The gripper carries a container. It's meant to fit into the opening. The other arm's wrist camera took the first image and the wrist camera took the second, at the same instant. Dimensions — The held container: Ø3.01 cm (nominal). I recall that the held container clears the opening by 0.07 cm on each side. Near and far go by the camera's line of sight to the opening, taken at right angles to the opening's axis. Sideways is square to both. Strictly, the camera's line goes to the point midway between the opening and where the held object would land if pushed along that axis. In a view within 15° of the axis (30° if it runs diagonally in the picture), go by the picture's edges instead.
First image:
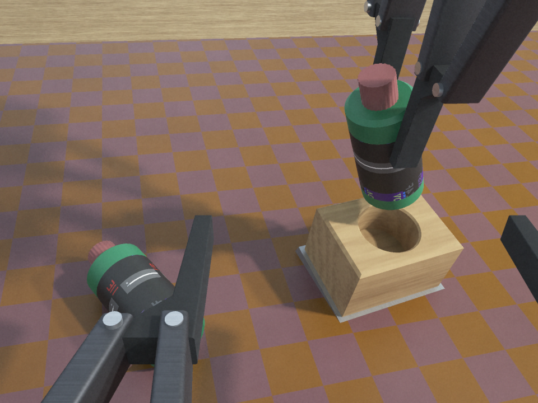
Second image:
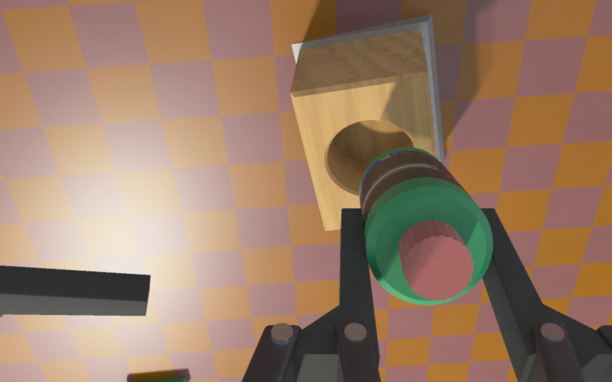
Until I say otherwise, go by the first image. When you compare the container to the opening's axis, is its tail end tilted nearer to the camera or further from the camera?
Nearer
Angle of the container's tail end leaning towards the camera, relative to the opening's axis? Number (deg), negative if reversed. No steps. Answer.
13
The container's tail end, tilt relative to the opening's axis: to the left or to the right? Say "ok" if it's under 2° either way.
Left
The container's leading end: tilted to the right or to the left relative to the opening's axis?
Right
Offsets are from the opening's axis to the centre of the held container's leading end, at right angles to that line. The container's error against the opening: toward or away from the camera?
Away
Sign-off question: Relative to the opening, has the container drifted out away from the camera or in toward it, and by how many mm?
Out away from the camera, 9 mm
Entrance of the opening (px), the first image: (388, 226)
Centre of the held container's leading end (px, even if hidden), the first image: (392, 188)
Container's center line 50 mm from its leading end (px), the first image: (381, 113)
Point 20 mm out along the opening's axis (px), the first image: (401, 199)
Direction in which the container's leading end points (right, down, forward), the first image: [0.27, 0.62, 0.73]
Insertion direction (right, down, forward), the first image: [-0.12, 0.68, 0.72]
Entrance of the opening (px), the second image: (371, 159)
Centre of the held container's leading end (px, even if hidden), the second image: (404, 190)
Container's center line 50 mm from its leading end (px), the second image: (425, 238)
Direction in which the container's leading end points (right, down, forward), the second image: [0.06, -0.24, 0.97]
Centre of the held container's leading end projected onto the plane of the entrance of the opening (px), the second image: (402, 162)
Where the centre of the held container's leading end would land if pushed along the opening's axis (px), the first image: (382, 210)
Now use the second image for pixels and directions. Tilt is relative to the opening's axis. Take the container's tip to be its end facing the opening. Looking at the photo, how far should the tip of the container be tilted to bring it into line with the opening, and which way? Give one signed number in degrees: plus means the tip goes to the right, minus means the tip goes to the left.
4°
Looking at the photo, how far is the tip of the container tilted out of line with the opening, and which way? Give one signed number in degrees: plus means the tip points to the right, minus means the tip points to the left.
-4°
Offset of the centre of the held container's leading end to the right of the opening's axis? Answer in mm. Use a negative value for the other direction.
11
